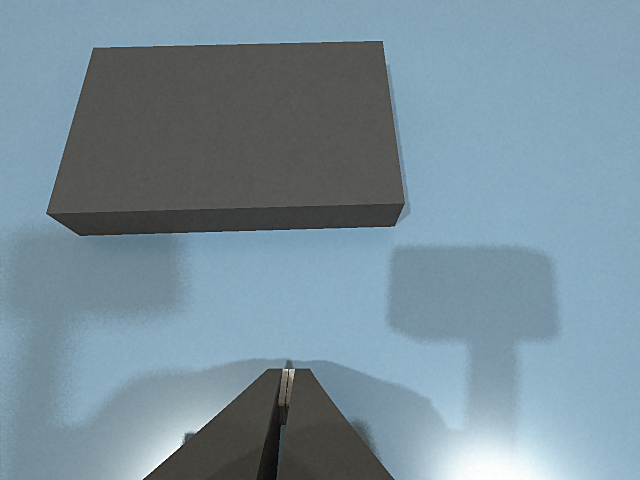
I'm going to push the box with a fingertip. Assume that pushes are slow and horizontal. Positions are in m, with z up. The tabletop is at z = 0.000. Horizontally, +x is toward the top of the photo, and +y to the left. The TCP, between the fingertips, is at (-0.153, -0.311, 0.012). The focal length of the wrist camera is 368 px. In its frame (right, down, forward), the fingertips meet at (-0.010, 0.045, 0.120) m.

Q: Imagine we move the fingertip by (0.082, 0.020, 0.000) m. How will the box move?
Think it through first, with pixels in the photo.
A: The push goes from (289, 378) to (247, 164).
In the photo, it goes mostly up.
The center of mass is at (238, 133).
The push's line passes through the center of mass.
Pushing up, through the center of mass, slides it with almost no turn.
Answer: It slides along with almost no turn.
